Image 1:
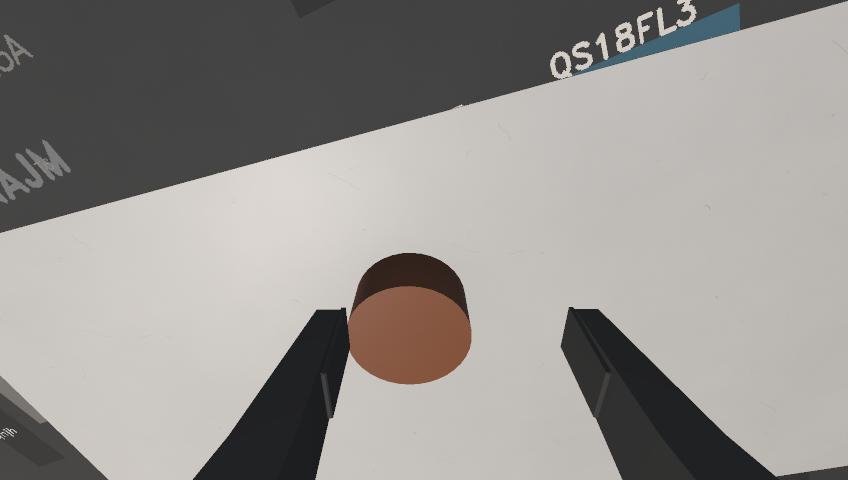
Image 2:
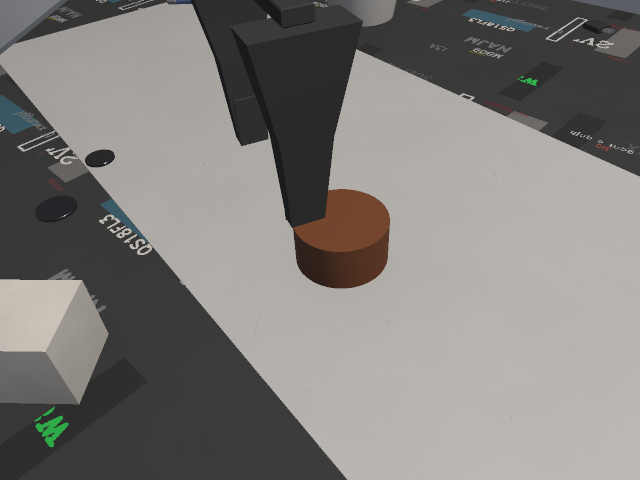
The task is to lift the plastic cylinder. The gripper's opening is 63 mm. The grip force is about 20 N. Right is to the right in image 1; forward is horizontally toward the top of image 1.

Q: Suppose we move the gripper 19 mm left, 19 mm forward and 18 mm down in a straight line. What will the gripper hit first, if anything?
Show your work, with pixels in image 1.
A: Path of the gripper's tip: [456, 327] to [393, 242]
Height above the table: 49 mm to 31 mm
Nothing is in the way.
Answer: Nothing
